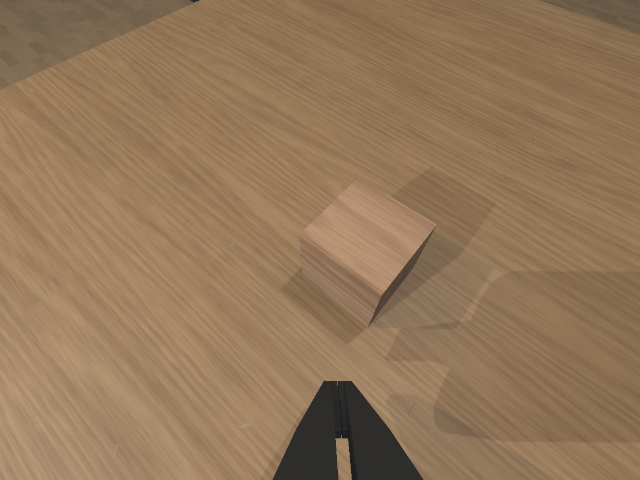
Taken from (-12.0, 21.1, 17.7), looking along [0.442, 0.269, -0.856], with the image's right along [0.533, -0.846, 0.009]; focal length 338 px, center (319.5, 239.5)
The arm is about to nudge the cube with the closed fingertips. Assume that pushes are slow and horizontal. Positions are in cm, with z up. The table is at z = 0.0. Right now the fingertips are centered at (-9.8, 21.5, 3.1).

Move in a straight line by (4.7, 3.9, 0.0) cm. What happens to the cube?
It slides, and turns clockwise by about 20° (seen from above).

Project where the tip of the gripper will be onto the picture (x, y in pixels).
(318, 252)

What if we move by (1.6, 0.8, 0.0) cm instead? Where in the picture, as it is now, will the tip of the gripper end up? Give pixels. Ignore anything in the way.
(341, 340)

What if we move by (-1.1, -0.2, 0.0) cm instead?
(326, 413)

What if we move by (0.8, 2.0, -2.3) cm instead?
(308, 352)

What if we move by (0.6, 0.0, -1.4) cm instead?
(342, 377)

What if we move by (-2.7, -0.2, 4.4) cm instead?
(297, 459)
